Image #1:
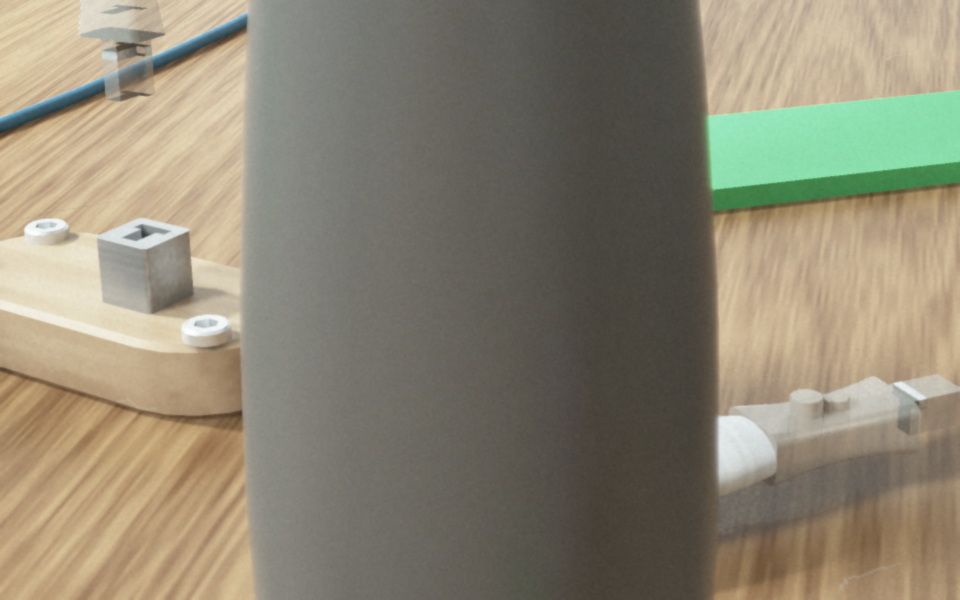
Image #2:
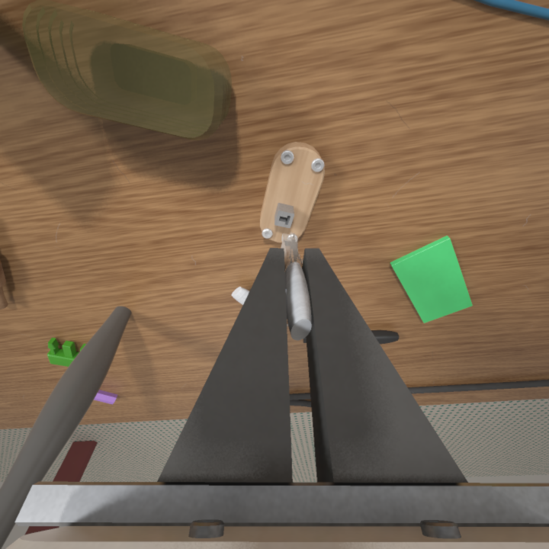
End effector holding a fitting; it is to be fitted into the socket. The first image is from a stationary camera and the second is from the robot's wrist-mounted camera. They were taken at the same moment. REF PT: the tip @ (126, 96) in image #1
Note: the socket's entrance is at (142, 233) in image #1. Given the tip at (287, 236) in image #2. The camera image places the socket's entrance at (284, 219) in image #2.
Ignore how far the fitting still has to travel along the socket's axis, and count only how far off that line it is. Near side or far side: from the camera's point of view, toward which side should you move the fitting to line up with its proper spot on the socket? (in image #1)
Near side

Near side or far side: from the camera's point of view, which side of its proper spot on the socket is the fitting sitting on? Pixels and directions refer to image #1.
Far side

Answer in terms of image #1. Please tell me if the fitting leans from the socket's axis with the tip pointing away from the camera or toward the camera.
toward

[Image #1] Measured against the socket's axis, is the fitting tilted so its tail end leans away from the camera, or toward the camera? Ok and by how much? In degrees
away, 2°

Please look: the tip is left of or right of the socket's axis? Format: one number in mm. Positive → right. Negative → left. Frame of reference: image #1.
-1

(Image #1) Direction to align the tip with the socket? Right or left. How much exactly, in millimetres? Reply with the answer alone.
right, 1 mm

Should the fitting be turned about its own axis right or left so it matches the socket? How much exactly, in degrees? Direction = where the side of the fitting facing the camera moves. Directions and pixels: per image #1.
left, 3°
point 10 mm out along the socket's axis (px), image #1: (136, 155)
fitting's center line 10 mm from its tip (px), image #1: (120, 14)
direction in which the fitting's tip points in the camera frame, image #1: [0.02, 0.94, 0.34]
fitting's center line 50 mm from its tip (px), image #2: (300, 325)
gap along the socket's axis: 17 mm
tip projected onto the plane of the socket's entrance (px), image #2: (286, 217)
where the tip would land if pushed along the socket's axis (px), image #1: (137, 230)

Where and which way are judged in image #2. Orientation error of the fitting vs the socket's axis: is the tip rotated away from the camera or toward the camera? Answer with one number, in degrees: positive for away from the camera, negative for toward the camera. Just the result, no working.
1

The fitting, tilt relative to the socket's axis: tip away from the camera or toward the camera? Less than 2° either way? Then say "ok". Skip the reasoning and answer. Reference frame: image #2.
ok
